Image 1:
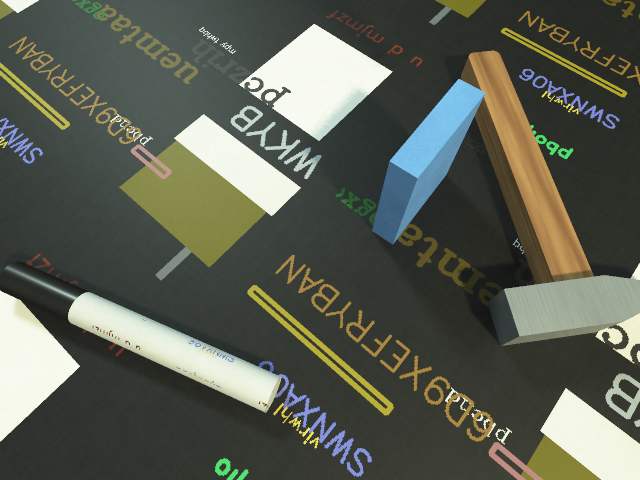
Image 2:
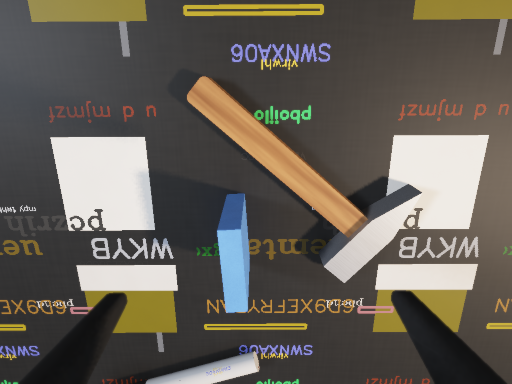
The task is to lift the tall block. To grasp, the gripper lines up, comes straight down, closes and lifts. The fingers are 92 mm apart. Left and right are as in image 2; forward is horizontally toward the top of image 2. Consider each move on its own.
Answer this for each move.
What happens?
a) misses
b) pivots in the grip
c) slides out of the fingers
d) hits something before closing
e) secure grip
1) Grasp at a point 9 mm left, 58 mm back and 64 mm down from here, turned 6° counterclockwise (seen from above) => a
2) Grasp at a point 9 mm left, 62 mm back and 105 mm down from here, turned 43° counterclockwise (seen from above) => c
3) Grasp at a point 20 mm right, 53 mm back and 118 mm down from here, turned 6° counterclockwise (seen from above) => d
